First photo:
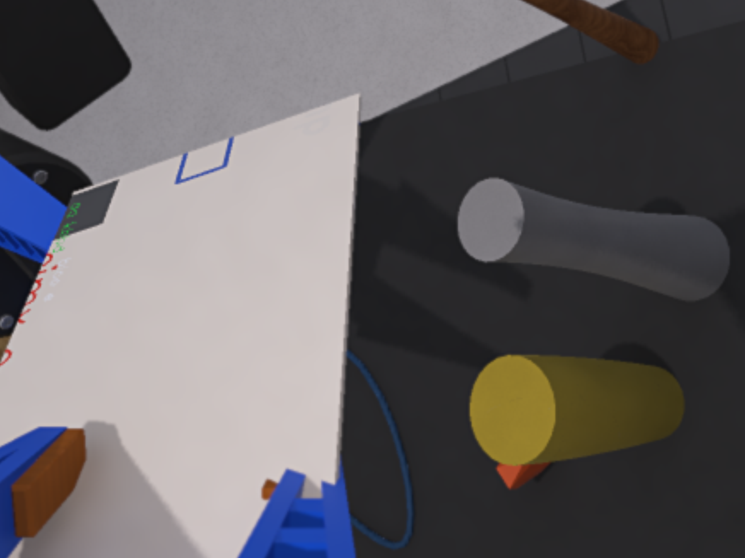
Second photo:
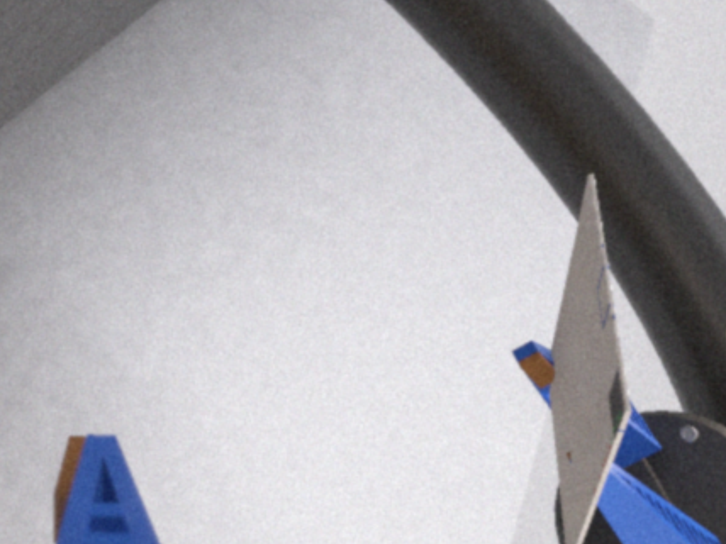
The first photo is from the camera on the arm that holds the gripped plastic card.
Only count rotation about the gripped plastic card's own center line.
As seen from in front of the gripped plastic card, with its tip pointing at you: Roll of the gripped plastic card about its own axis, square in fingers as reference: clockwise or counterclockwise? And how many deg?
Clockwise, 20°

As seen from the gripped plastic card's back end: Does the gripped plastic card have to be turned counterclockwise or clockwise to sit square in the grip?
Clockwise

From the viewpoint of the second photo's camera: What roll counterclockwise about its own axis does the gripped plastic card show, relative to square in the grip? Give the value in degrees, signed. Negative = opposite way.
-20

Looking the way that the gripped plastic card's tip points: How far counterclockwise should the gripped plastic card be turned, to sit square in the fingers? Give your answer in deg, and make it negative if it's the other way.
-20
